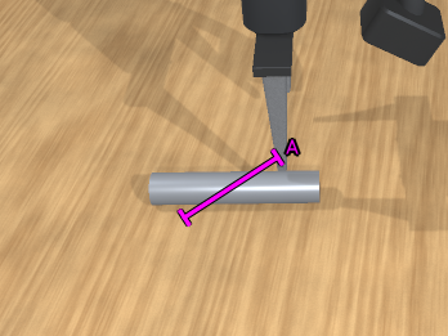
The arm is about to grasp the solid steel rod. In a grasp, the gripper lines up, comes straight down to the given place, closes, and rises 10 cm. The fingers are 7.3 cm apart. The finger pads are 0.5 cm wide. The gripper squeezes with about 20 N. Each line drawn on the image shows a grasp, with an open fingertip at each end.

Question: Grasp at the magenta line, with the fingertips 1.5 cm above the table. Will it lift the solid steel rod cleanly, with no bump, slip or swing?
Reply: No
